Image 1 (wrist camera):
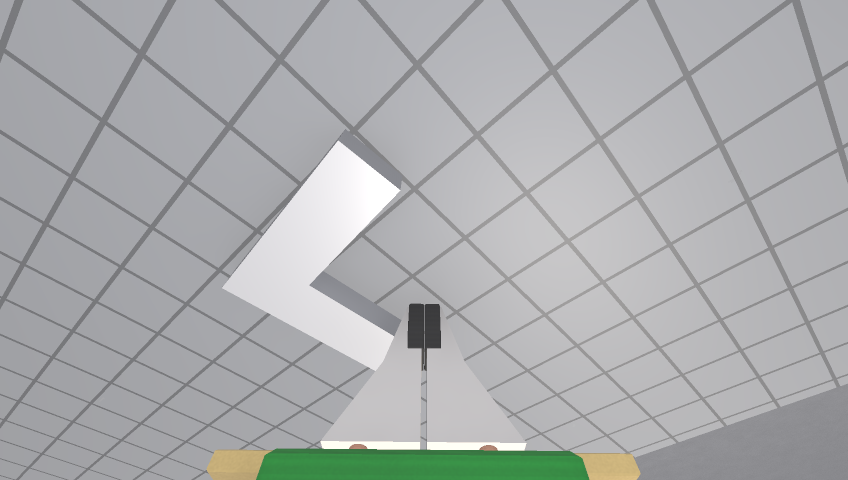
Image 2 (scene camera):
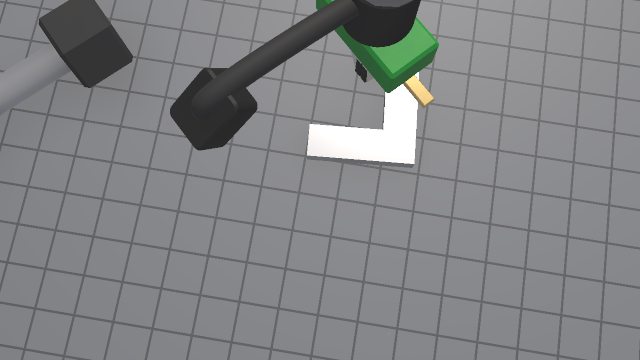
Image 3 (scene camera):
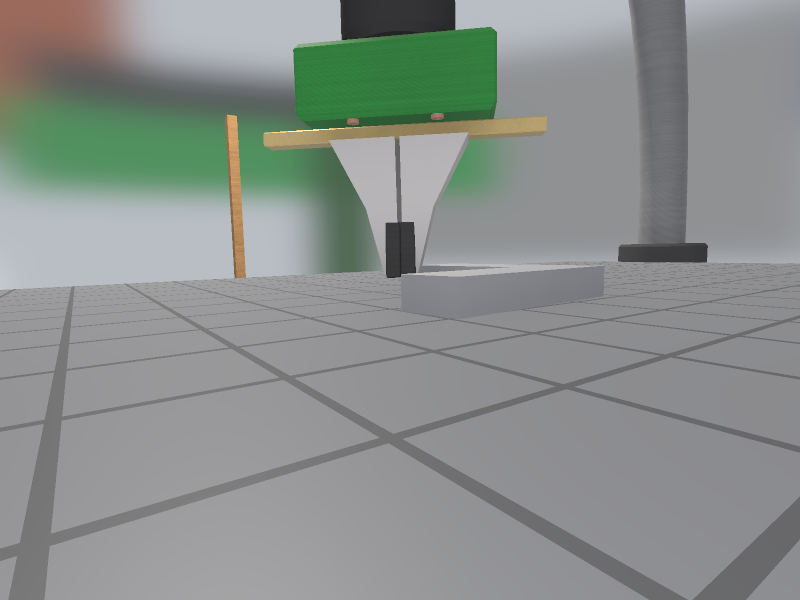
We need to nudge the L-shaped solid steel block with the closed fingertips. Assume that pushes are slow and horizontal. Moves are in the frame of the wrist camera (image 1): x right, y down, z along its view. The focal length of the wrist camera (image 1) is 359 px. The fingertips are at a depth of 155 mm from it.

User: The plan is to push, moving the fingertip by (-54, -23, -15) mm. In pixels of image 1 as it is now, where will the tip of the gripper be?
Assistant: (284, 262)

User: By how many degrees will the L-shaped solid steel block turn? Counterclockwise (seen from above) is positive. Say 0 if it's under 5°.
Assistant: 0
